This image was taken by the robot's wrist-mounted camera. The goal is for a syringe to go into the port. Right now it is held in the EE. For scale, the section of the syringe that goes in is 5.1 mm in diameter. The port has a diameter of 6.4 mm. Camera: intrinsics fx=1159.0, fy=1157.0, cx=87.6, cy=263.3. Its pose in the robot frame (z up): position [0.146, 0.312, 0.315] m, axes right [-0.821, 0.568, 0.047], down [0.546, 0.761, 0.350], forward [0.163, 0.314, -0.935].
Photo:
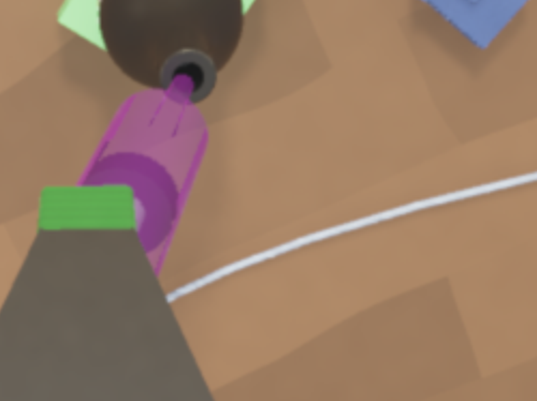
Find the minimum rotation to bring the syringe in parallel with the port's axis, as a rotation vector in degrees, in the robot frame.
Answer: [-2, -16, 1]
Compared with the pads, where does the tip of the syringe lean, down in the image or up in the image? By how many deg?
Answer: up, 7 degrees
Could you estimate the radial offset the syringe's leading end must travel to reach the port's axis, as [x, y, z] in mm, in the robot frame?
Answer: [-1.6, -0.4, 0.1]
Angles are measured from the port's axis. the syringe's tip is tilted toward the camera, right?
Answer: yes
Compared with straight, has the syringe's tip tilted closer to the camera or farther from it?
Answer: Closer to the camera.
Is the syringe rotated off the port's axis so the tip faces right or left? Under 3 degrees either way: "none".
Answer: right
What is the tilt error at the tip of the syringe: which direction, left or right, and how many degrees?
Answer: Right, 16°
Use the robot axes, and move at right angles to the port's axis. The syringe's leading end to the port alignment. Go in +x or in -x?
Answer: -x
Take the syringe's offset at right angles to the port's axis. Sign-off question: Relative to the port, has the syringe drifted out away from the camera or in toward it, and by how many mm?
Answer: Out away from the camera, 0.8 mm
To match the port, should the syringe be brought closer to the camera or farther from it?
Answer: Closer
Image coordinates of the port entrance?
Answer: x=188, y=77
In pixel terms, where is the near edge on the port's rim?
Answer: x=184, y=62
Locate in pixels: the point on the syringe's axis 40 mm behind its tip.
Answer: x=140, y=176
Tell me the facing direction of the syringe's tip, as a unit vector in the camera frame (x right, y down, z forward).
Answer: [0.25, -0.51, 0.82]
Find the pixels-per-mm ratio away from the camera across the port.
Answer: 4.9
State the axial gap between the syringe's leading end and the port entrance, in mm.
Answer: 0.7 mm
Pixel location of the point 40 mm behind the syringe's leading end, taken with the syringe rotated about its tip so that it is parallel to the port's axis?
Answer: x=200, y=152
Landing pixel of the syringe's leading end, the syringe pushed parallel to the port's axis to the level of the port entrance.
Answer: x=182, y=83
